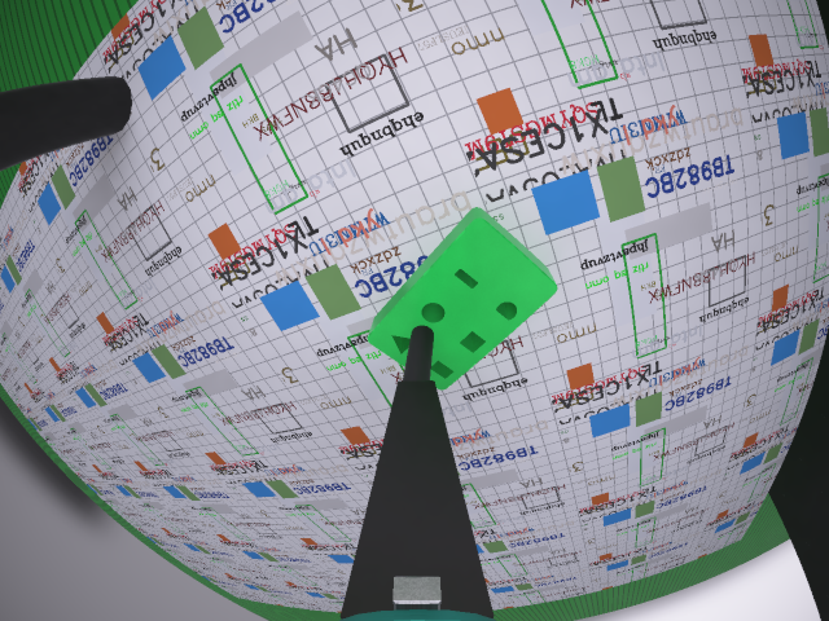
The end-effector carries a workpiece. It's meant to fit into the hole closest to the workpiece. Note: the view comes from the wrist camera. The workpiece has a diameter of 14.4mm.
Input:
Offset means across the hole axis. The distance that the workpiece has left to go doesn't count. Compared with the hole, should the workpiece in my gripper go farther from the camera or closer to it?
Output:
It should go closer to the camera.
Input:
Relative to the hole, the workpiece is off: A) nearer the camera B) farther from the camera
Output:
B
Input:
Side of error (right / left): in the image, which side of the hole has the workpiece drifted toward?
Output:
Left
